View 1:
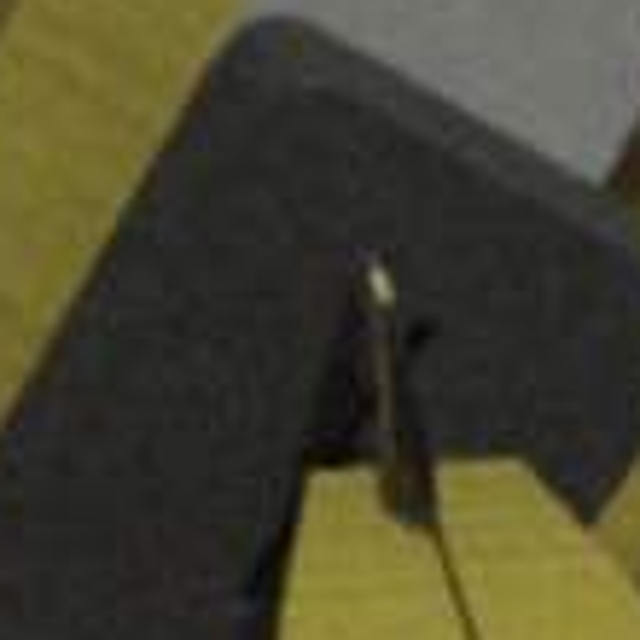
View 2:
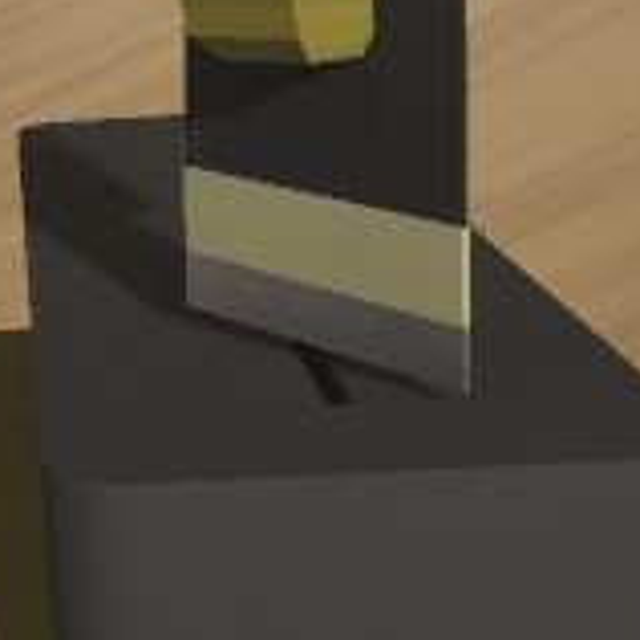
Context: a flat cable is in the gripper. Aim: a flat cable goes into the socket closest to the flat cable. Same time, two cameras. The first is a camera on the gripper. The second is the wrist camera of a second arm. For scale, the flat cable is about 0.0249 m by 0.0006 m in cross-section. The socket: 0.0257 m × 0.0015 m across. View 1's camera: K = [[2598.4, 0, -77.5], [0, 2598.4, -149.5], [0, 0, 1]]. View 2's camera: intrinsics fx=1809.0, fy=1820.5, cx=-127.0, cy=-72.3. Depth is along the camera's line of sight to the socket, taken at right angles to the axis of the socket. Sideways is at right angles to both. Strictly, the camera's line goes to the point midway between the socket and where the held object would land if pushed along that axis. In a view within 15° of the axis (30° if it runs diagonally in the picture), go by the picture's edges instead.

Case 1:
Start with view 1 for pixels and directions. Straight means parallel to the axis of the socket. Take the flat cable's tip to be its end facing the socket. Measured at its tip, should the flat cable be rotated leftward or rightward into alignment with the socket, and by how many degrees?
Leftward, 2°
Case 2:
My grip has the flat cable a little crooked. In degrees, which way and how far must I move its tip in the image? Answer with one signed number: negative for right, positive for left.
2°
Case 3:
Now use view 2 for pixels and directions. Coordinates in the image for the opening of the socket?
(304, 342)
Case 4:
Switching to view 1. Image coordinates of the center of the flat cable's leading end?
(380, 416)
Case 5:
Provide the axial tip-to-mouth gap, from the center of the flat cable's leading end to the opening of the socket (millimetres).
2 mm
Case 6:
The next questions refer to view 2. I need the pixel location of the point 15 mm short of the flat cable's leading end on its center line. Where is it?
(313, 118)
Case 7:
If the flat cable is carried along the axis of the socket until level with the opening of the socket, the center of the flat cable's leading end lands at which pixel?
(317, 367)
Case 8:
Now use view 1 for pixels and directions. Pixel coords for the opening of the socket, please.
(333, 469)
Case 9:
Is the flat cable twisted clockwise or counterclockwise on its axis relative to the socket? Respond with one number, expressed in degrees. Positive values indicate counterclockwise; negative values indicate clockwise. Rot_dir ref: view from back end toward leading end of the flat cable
35
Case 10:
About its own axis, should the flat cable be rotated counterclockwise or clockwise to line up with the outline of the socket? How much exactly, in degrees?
clockwise, 35°
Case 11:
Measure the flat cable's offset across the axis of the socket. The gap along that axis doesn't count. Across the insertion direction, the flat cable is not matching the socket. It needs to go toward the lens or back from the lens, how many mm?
Back from the lens, 4 mm.
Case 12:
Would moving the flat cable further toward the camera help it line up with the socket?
No
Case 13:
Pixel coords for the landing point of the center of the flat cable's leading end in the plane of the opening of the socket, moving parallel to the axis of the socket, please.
(376, 407)
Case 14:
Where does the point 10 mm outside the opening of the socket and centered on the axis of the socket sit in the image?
(354, 531)
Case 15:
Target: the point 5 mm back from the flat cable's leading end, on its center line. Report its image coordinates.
(388, 443)
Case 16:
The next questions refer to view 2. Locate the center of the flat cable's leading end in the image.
(316, 344)
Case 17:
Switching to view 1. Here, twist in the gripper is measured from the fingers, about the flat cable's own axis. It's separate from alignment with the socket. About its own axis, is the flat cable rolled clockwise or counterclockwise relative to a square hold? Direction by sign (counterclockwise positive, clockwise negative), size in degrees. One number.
0
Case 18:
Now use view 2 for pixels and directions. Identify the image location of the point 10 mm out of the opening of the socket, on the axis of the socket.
(295, 199)
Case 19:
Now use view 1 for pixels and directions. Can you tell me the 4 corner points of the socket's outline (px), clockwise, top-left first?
(419, 321), (436, 331), (250, 612), (233, 603)
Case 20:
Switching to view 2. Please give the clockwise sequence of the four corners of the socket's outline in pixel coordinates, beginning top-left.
(266, 294), (285, 293), (351, 402), (328, 403)
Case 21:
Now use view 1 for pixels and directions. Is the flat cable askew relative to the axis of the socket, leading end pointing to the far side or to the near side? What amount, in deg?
far side, 2°
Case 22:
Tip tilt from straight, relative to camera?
2° away from the camera.
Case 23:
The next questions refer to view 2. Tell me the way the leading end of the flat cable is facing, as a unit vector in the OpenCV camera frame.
[0.03, 1.00, 0.06]
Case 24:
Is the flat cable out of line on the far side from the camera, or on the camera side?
On the camera side, 6 mm.
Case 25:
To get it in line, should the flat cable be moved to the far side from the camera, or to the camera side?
To the far side from the camera, 6 mm.
